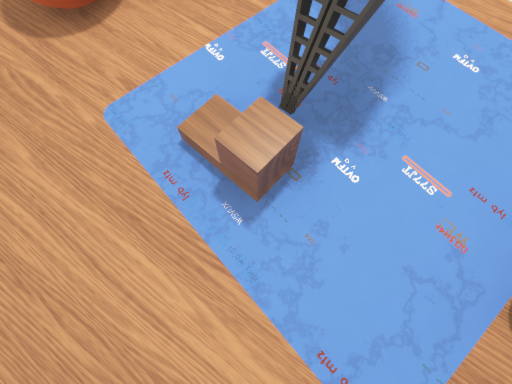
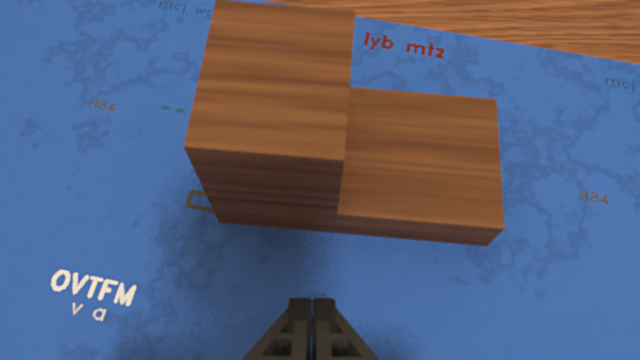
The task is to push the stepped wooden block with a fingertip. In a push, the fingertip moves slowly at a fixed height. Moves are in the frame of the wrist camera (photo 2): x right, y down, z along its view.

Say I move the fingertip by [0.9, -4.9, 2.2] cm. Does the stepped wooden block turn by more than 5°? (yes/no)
yes

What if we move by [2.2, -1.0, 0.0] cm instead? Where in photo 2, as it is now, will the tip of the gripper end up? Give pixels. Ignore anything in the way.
[389, 273]

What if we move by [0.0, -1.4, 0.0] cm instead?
[311, 262]

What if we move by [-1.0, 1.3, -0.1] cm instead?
[275, 355]

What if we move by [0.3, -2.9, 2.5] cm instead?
[323, 205]
